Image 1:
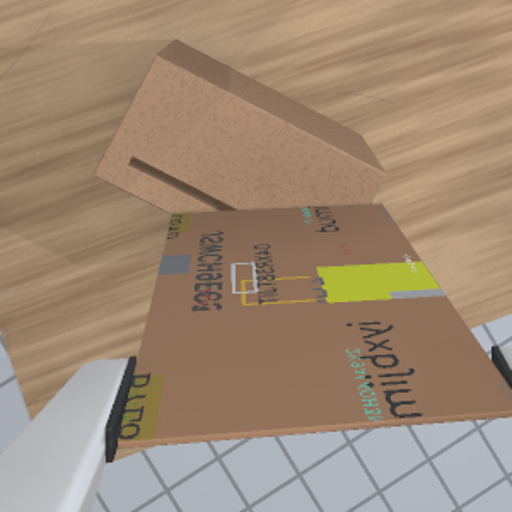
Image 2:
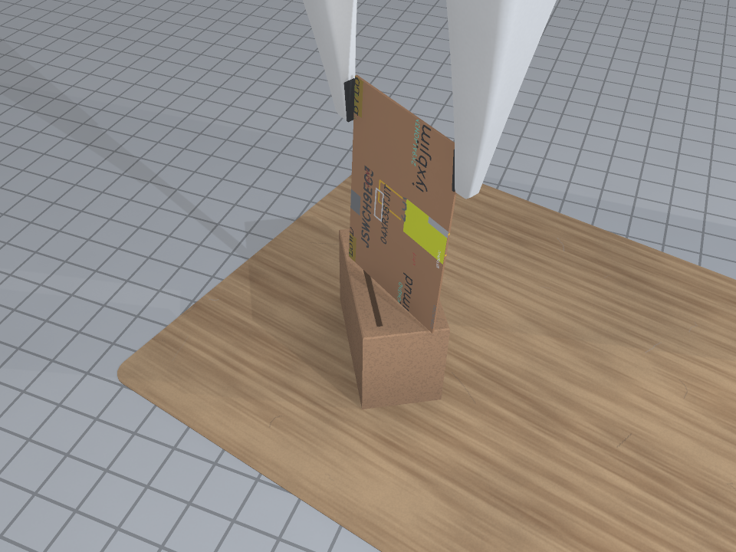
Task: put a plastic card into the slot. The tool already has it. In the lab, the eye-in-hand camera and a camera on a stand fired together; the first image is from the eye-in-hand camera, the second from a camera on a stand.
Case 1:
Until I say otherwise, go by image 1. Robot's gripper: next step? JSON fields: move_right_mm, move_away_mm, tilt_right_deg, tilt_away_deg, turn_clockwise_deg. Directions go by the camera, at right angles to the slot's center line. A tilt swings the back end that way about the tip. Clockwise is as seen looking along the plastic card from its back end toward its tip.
{"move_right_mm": -13.7, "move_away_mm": 0.6, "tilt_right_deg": -2, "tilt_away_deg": 0, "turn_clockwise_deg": 29}
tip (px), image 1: [278, 209]
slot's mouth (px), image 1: [225, 209]
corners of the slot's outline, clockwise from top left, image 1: [132, 157], [321, 253], [317, 260], [128, 165]
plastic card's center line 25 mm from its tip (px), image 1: [287, 247]
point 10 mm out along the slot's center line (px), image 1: [223, 223]
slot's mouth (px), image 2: [368, 278]
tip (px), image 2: [389, 292]
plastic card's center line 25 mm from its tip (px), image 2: [393, 247]
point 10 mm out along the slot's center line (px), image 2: [368, 261]
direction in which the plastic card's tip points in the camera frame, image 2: [-0.04, 0.71, 0.70]
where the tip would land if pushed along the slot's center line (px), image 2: [389, 296]
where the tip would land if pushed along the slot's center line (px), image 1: [278, 206]
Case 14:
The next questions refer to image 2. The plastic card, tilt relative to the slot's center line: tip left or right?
left
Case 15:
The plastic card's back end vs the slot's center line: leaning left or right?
right
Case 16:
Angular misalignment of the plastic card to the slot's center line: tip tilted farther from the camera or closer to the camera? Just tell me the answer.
farther
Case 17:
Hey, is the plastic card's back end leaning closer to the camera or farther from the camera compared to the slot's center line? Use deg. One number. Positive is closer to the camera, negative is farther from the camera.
2
